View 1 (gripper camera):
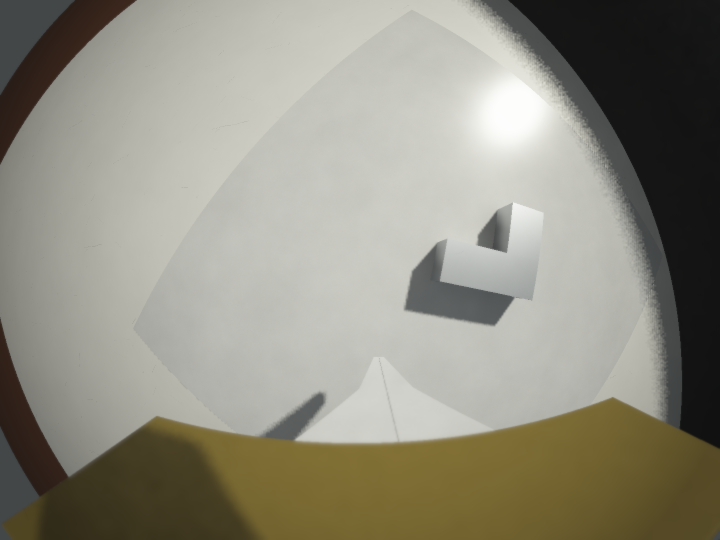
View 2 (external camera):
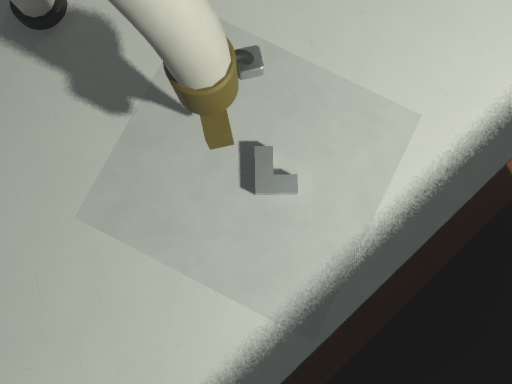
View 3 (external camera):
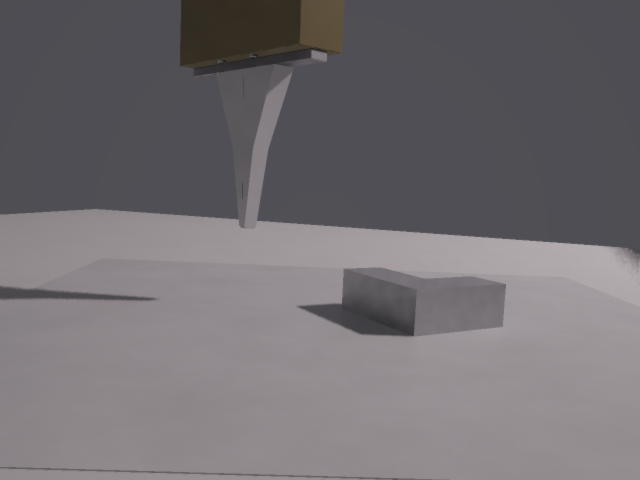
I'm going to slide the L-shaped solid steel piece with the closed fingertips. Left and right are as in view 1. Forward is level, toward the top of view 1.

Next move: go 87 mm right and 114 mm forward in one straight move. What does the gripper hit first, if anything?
Nothing
